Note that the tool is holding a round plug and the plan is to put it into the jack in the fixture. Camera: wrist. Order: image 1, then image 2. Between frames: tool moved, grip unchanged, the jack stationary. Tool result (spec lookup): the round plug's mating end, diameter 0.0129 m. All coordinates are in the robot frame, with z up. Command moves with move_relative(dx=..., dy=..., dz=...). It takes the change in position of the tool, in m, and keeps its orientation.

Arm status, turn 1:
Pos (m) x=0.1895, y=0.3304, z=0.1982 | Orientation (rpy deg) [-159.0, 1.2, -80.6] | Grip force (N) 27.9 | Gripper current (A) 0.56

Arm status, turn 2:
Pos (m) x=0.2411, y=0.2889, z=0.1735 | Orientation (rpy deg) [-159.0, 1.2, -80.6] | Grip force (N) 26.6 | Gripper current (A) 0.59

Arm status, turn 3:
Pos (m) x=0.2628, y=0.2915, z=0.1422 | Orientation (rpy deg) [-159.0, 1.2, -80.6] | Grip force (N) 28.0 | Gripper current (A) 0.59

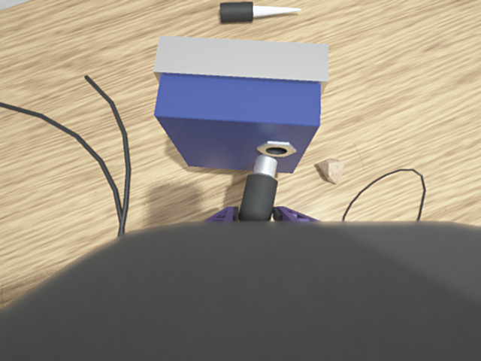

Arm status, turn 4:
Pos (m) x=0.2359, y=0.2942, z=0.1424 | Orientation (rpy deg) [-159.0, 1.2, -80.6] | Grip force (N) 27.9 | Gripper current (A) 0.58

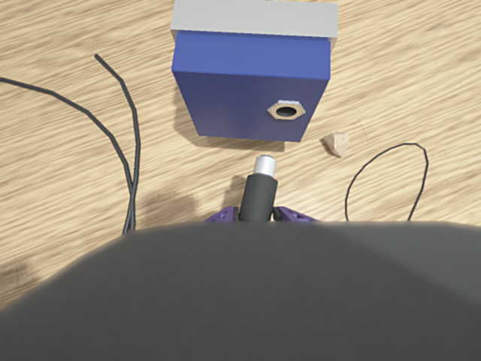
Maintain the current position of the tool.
move_relative(dx=0.0000, dy=0.0000, dz=0.0000)

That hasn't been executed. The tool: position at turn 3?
x=0.2628, y=0.2915, z=0.1422
